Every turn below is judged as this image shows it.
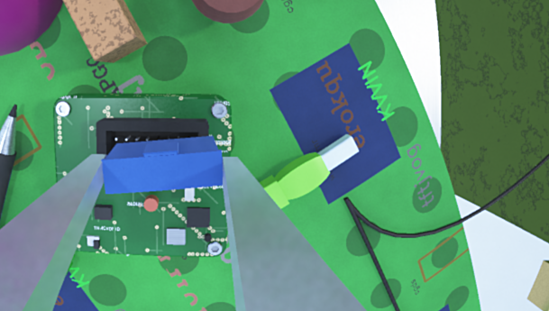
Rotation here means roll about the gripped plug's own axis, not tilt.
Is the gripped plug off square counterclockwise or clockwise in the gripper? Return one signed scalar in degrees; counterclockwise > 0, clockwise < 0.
5
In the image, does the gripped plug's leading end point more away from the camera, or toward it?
away
